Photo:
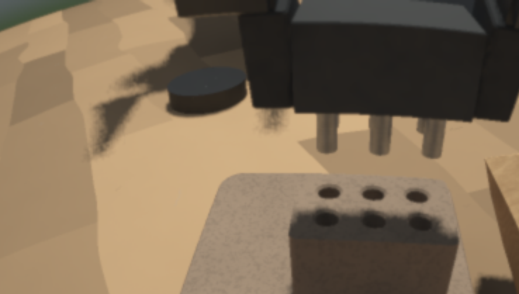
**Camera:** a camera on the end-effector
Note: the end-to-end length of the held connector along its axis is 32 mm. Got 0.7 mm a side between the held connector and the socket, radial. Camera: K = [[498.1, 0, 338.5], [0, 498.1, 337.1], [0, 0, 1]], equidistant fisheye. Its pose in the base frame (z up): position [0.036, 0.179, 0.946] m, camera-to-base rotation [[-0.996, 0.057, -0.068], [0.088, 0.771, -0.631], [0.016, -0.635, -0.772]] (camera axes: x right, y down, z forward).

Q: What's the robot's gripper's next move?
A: It's lined up and straight, so guide it straight in.
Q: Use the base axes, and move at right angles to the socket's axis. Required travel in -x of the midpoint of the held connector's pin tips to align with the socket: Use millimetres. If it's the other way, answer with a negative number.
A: 0
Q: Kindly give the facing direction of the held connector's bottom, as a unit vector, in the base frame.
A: [0.00, 0.00, -1.00]
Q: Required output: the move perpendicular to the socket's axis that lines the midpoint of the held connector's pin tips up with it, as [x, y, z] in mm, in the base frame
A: [0.0, 0.3, 0.0]
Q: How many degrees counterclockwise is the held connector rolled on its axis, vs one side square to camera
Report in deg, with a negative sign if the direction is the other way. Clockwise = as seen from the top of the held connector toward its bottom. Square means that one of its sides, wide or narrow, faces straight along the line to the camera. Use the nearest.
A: 4
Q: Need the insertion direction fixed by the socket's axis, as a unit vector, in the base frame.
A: [0.00, 0.00, -1.00]
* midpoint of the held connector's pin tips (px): (378, 138)
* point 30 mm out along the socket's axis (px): (381, 100)
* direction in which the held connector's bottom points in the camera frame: [-0.01, 0.63, 0.77]
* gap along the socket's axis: 20 mm
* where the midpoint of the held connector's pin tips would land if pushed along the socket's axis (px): (373, 204)
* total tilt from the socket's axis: 0°
